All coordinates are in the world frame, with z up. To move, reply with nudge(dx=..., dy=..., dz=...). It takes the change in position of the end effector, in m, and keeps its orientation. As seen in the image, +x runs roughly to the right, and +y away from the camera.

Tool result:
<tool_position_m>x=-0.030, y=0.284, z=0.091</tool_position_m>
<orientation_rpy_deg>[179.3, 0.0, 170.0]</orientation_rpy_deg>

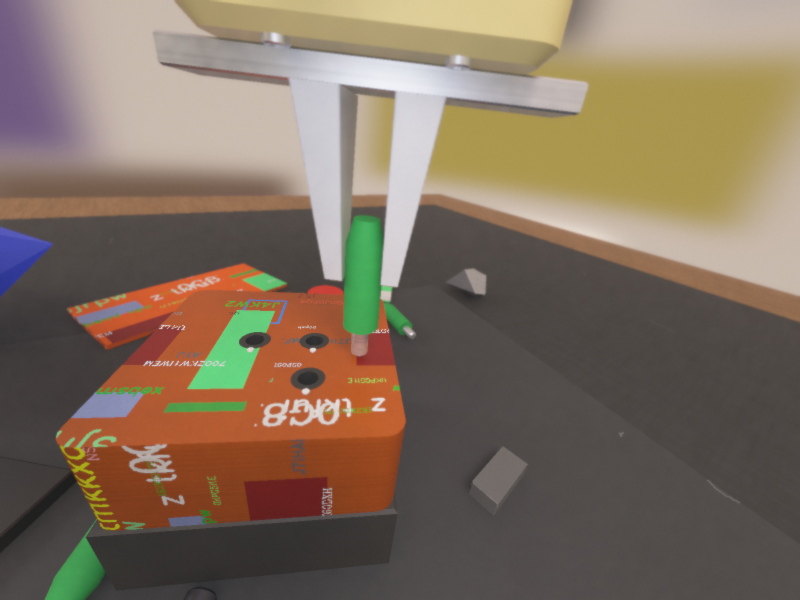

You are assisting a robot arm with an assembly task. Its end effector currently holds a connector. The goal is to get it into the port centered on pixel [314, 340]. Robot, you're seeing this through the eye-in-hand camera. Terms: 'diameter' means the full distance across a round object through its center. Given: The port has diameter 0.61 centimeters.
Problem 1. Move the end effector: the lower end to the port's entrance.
nudge(dx=-0.015, dy=0.009, dz=-0.001)
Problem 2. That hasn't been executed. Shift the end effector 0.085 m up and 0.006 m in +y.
nudge(dx=0.000, dy=0.006, dz=0.085)
